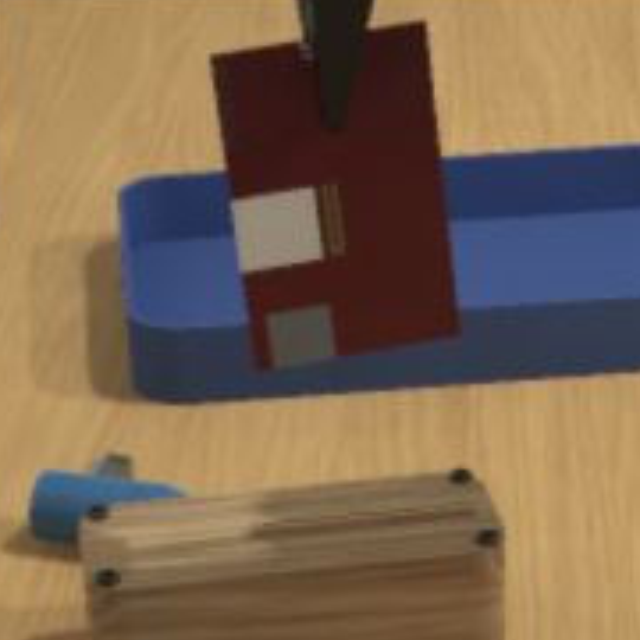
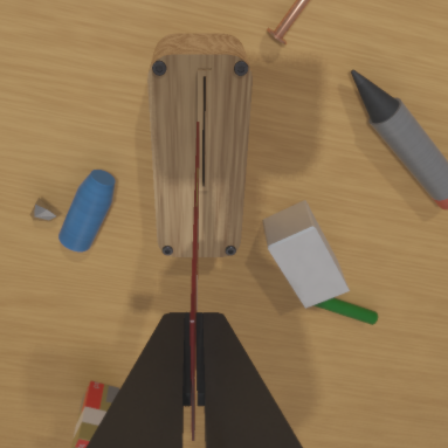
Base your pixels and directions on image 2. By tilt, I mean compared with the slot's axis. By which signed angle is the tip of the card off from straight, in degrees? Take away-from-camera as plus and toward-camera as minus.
-5°

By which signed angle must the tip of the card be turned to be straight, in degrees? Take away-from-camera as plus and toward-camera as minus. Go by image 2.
+5°

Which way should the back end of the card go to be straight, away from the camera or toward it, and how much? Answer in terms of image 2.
Toward the camera, 5 degrees.

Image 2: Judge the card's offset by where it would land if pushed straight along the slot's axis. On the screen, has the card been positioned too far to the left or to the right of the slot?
It has been positioned too far to the left.

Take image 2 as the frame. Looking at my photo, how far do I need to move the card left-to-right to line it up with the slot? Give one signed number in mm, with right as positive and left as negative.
+2.9 mm
